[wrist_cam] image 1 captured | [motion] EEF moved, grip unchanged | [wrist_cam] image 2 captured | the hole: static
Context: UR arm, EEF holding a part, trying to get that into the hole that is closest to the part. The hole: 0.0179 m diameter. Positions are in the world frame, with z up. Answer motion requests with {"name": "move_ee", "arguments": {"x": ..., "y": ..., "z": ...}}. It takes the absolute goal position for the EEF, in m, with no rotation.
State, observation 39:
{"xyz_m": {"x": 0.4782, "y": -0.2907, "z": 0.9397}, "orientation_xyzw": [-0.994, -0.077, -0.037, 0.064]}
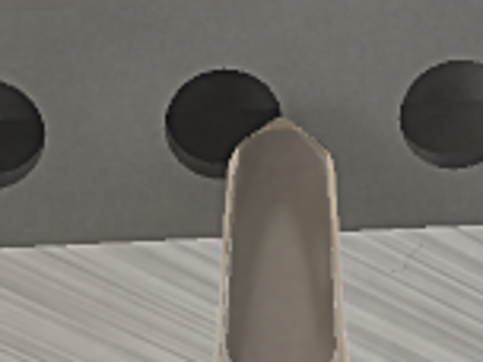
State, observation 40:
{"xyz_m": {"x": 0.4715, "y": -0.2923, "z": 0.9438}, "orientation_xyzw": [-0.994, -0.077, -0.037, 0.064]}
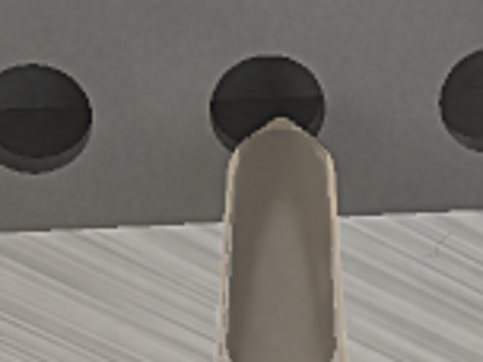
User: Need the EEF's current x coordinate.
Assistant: 0.4715 m
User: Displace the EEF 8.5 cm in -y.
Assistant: {"name": "move_ee", "arguments": {"x": 0.4715, "y": -0.3773, "z": 0.9438}}
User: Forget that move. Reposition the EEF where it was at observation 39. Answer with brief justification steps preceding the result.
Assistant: Now at {"x": 0.4715, "y": -0.2923, "z": 0.9438}
Move by {"x": 0.0067, "y": 0.0016, "z": -0.0041}
x: 0.4715 + 0.0067 = 0.4782
y: -0.2923 + 0.0016 = -0.2907
z: 0.9438 - 0.0041 = 0.9397
=> {"name": "move_ee", "arguments": {"x": 0.4782, "y": -0.2907, "z": 0.9397}}
